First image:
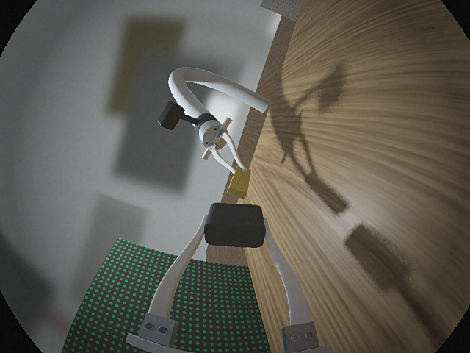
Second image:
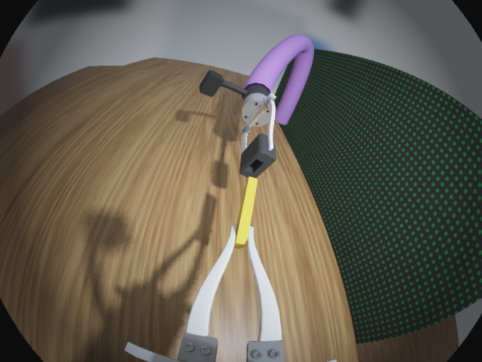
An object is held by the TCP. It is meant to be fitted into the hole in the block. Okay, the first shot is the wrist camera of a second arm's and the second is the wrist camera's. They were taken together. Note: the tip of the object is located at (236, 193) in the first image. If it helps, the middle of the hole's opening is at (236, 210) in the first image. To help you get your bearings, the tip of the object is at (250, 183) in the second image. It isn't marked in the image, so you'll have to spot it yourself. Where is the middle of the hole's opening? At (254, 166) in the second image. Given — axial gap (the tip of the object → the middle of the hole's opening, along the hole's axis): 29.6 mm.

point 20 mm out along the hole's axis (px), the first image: (237, 201)
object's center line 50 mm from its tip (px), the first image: (241, 175)
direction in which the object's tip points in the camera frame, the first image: [-0.13, 0.40, -0.91]
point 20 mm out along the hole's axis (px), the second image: (254, 178)
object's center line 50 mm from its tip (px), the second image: (242, 225)
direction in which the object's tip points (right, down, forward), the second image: [0.17, -0.79, 0.60]
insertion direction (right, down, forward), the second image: [0.05, -0.76, 0.65]
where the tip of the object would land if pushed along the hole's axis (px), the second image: (251, 164)
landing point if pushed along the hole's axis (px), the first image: (236, 206)
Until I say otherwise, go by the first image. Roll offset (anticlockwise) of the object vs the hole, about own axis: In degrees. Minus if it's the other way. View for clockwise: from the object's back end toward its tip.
20
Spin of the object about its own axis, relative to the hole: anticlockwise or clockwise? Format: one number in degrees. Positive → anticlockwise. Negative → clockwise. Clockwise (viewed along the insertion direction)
20
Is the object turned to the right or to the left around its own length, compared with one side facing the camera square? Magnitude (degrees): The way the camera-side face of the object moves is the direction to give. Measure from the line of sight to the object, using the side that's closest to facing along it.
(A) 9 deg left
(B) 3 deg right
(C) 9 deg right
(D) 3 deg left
C
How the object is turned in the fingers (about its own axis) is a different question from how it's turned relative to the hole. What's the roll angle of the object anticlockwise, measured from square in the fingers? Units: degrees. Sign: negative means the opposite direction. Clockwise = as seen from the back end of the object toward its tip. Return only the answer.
-11
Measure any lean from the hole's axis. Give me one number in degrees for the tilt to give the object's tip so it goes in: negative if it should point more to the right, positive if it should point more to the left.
-6°
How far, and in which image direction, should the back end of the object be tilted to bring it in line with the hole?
6° to the left
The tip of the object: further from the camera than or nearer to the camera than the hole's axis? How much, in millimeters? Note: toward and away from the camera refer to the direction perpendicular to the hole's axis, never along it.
nearer, 5 mm
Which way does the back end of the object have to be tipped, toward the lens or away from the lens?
Away from the lens
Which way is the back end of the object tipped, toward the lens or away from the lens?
Toward the lens
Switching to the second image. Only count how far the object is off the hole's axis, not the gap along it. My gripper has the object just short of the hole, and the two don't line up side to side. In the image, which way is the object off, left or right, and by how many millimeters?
Left, 4 mm
